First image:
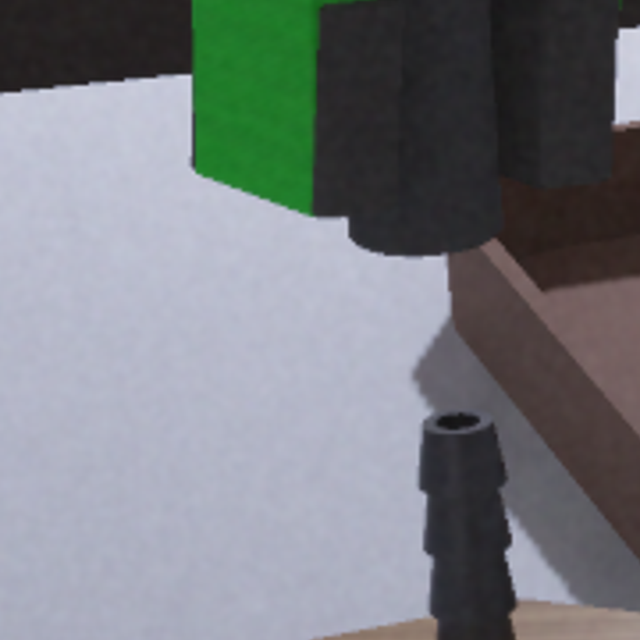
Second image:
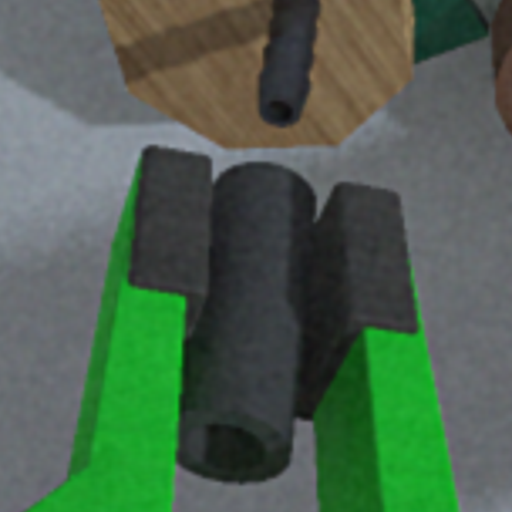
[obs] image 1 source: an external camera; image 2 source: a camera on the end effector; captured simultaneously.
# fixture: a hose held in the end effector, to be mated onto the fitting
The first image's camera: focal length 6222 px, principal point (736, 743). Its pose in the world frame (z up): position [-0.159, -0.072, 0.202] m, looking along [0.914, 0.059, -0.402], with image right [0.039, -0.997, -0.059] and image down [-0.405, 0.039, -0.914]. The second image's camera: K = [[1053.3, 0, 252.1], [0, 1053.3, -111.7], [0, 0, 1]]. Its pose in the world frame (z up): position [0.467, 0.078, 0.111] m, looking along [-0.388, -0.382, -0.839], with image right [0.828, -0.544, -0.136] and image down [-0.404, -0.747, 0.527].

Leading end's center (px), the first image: (426, 232)
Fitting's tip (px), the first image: (457, 421)
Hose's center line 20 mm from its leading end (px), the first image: (411, 28)
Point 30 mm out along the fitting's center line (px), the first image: (432, 121)
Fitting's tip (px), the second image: (279, 111)
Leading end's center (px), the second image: (264, 197)
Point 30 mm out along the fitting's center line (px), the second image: (253, 274)
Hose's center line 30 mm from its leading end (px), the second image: (232, 403)
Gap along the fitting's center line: 18.8 mm
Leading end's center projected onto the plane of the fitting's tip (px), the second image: (279, 102)
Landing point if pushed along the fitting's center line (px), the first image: (441, 418)

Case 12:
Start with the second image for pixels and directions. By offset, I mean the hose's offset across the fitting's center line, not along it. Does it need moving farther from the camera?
Yes.

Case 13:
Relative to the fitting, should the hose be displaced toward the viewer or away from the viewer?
Away from the viewer

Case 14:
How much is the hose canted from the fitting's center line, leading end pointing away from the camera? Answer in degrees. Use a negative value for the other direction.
-0.6
